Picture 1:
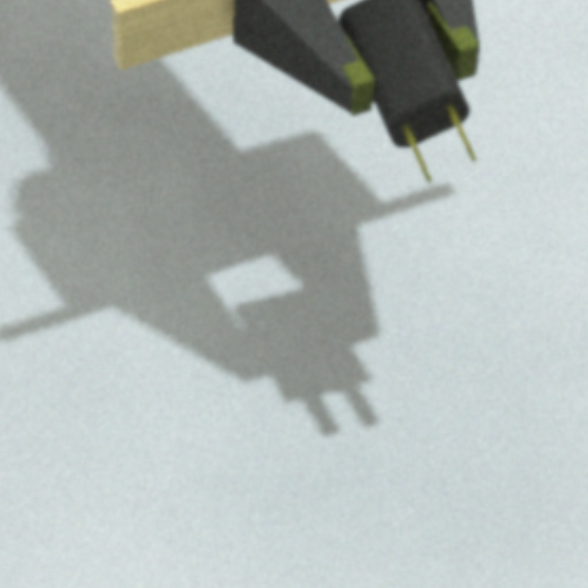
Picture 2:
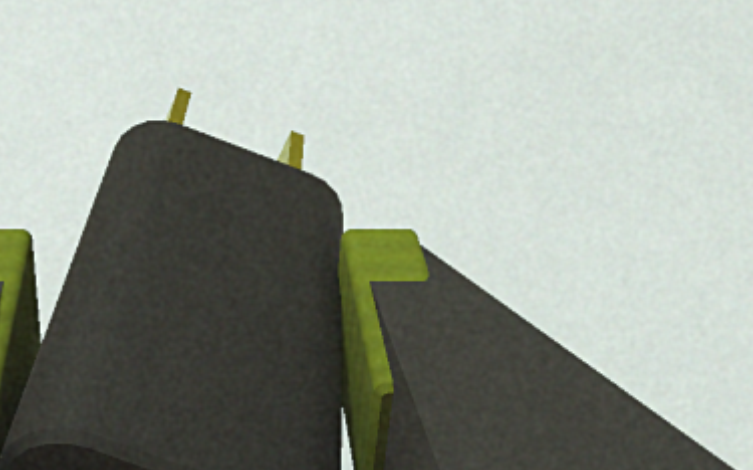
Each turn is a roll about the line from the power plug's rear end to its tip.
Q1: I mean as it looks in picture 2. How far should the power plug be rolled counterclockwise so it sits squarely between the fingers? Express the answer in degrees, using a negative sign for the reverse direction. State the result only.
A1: 19.8
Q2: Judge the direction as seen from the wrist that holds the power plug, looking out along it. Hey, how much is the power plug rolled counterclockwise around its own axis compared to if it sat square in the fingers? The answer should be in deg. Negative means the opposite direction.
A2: -19.8
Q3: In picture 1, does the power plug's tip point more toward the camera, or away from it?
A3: toward
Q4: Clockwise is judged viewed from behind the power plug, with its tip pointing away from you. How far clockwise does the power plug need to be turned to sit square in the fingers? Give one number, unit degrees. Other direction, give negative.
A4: -19.8
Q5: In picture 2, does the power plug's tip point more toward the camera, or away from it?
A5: away
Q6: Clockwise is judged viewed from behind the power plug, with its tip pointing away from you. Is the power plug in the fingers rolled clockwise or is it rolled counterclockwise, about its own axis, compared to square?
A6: clockwise
